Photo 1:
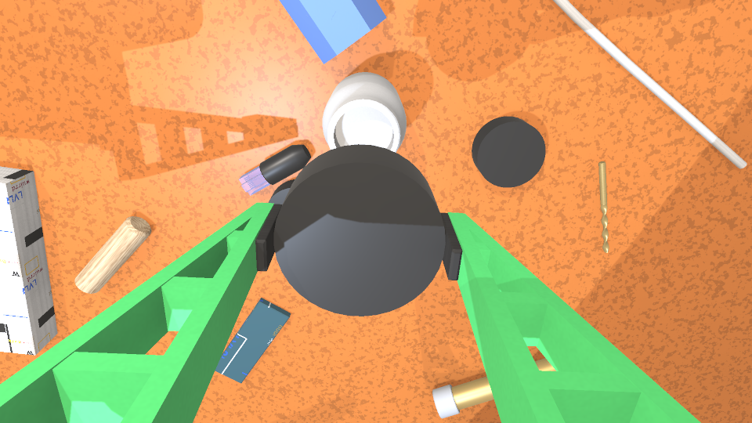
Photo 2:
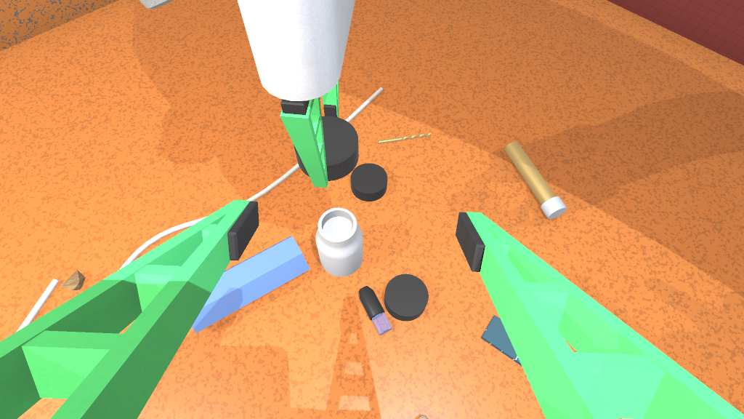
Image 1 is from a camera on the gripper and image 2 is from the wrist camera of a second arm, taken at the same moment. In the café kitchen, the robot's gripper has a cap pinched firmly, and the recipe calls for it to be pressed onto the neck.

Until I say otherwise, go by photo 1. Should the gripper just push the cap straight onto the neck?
Yes. It's lined up and straight, so push it straight on.
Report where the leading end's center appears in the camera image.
(360, 217)
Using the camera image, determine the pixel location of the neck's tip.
(363, 136)
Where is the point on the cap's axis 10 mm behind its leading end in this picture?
(360, 234)
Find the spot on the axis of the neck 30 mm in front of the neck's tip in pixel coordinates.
(362, 155)
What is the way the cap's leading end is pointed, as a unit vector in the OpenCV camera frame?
[-0.02, -0.39, 0.92]
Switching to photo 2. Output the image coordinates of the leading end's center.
(328, 156)
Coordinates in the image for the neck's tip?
(337, 224)
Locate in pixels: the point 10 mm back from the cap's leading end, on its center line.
(326, 145)
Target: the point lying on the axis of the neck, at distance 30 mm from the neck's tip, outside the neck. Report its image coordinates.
(335, 205)
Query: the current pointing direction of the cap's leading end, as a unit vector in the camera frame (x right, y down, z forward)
[-0.01, 0.51, 0.86]
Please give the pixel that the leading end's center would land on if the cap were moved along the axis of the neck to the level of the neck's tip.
(336, 223)
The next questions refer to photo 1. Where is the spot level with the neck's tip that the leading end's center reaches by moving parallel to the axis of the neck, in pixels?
(364, 135)
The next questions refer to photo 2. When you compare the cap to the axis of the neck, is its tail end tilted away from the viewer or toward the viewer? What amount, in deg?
away, 0.2°
